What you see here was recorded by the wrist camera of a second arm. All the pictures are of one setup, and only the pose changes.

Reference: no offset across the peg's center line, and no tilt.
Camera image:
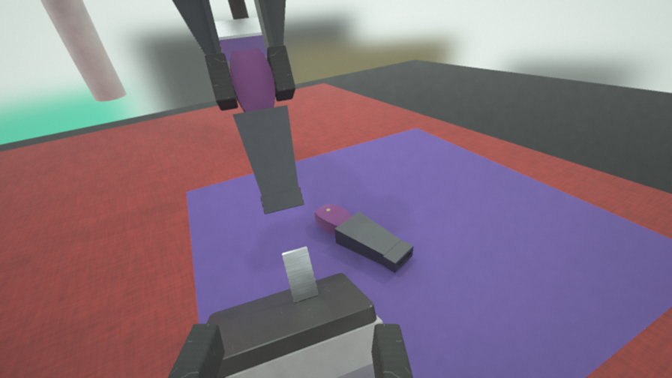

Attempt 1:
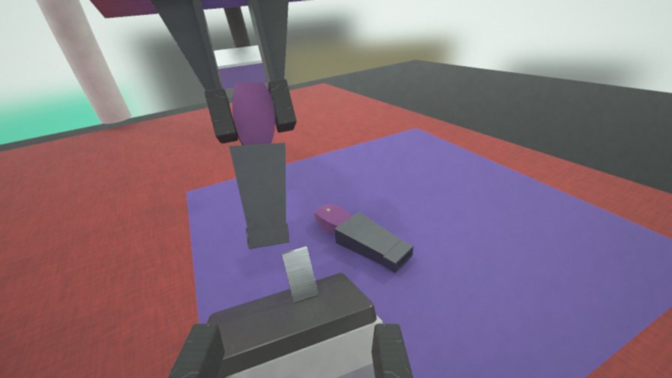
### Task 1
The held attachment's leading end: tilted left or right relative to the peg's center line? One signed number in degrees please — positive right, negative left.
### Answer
-7

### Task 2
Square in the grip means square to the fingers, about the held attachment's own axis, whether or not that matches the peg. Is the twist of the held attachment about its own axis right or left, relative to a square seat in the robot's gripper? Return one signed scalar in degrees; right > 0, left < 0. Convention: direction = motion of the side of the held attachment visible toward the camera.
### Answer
4

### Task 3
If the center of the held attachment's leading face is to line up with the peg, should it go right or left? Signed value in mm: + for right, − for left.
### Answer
13

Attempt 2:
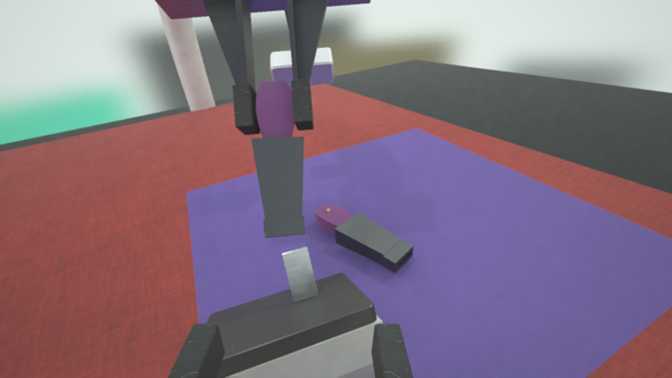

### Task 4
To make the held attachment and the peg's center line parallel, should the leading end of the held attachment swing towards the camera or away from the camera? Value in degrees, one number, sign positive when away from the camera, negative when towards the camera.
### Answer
4

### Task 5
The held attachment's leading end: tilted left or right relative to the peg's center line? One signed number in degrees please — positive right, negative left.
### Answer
-9

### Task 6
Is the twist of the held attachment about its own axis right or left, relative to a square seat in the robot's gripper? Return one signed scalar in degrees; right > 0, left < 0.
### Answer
11

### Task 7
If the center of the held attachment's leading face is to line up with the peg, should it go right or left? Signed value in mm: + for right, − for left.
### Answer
3

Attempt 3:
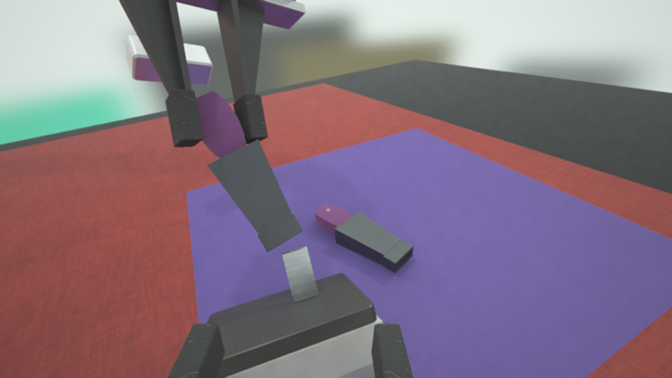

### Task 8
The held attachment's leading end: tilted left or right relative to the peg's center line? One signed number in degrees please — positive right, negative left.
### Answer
16

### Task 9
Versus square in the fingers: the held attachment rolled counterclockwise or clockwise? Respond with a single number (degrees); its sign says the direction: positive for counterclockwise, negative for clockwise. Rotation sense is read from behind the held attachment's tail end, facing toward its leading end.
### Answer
-26

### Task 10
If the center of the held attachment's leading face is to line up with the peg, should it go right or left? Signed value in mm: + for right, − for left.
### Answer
4

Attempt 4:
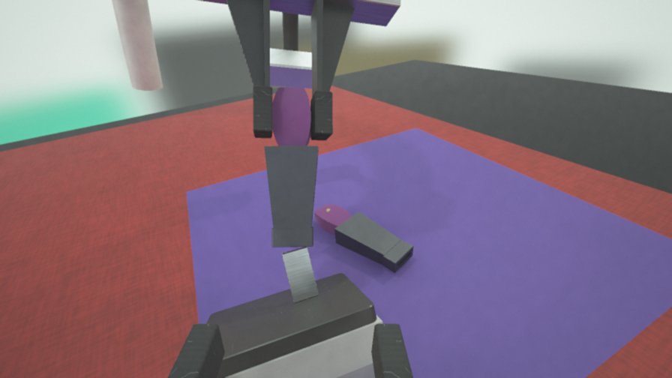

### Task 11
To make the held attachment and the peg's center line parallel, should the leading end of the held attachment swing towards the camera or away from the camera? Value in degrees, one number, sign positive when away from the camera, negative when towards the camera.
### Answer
3

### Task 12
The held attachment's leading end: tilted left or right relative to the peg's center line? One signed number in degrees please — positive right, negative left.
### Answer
-13

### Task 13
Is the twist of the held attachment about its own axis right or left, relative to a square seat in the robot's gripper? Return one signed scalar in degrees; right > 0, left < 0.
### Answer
-12

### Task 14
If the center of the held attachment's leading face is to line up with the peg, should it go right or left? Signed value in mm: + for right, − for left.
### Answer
0

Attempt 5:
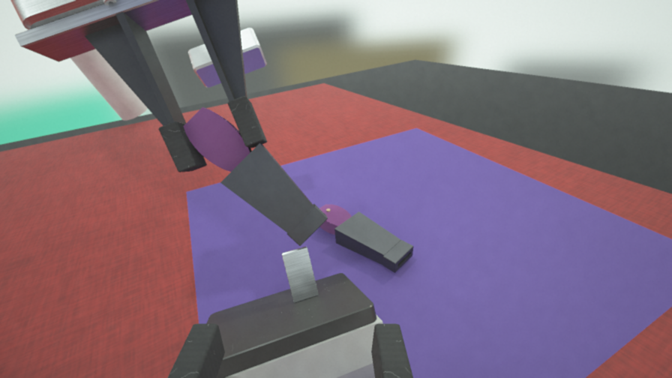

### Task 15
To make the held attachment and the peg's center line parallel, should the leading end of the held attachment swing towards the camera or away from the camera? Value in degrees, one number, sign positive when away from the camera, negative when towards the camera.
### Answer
-3

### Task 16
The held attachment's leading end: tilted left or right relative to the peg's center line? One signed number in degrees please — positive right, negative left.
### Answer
32

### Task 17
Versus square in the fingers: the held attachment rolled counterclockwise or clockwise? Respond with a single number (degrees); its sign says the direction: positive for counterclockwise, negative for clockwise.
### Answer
1

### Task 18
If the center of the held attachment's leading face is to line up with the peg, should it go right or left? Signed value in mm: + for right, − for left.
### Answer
-13

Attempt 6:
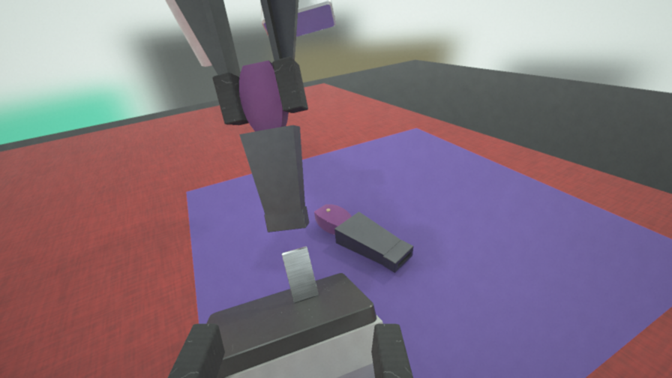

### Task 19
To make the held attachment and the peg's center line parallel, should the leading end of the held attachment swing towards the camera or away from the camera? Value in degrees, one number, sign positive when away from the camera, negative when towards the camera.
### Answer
-7

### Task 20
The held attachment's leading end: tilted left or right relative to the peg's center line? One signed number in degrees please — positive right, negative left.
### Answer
-3

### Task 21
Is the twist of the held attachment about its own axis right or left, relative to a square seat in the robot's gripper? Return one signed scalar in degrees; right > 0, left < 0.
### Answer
0

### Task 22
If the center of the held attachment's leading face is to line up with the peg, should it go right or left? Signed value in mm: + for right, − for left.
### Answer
0

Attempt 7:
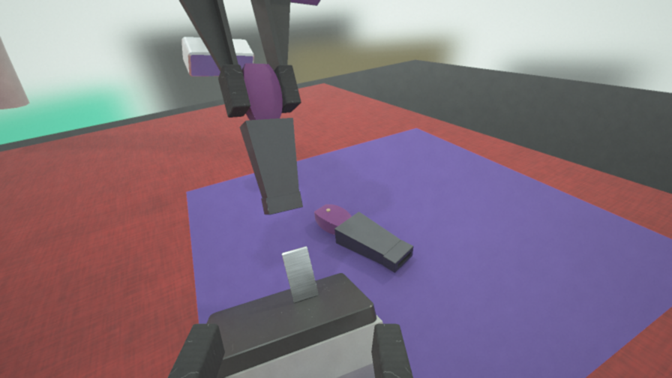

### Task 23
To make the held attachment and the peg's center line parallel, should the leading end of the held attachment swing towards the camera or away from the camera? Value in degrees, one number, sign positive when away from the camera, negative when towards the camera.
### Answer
-1

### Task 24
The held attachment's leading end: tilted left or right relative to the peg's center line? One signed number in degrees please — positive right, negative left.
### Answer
-3

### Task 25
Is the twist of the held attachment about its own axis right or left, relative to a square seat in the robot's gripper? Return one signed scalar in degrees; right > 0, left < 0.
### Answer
0

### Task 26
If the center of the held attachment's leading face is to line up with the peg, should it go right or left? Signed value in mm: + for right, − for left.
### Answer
0
